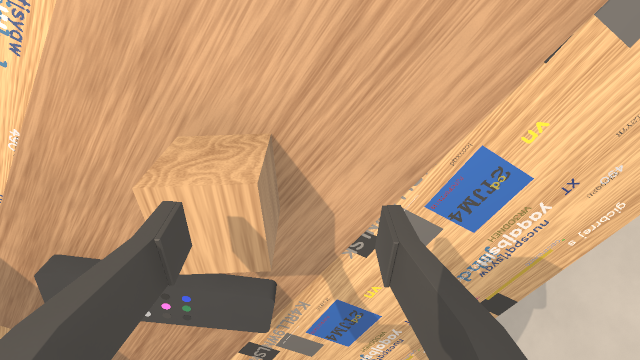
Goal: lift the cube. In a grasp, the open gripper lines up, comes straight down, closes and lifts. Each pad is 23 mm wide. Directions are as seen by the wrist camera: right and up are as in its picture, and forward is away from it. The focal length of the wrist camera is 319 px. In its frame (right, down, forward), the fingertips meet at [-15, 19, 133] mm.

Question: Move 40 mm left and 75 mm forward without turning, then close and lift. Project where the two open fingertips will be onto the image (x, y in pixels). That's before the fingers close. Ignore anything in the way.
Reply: [173, 207] and [296, 209]

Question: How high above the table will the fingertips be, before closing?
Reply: 18 mm

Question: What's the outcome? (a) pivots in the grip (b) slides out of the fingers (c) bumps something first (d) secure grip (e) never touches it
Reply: d

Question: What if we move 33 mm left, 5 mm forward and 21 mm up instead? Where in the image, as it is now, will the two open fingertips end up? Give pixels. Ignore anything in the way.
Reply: [115, 173] and [300, 177]

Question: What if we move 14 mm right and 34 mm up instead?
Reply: [222, 142] and [412, 146]

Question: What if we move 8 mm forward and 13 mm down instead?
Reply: [195, 251] and [374, 254]

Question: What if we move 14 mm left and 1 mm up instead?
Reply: [154, 221] and [344, 223]

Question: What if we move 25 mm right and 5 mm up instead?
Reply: [248, 211] and [437, 214]

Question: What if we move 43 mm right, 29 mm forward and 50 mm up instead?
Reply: [296, 117] and [451, 121]

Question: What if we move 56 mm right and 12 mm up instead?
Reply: [323, 195] and [510, 199]
